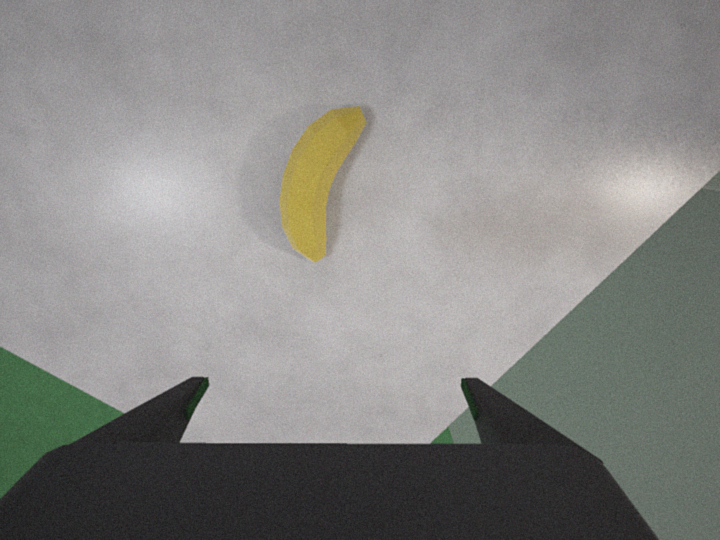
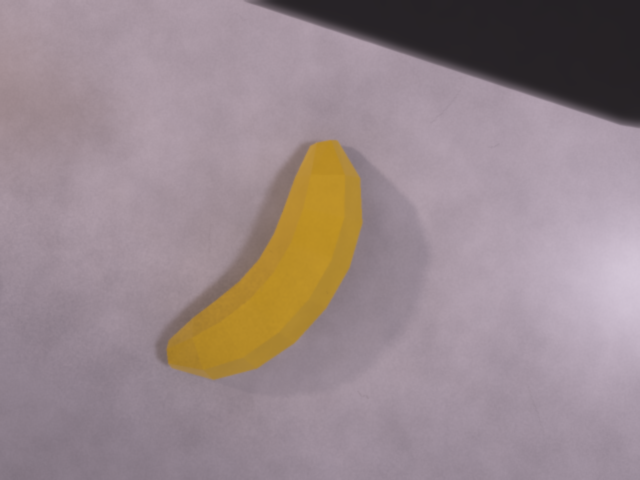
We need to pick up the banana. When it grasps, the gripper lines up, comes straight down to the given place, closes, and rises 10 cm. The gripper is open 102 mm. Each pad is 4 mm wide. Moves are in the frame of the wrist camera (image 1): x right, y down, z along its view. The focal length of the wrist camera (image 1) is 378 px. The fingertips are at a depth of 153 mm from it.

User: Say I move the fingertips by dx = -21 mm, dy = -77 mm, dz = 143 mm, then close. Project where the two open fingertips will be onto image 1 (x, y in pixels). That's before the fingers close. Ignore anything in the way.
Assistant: (254, 228) and (385, 229)

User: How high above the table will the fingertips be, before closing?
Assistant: 4 mm

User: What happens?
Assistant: It's held firmly, and lifts cleanly.
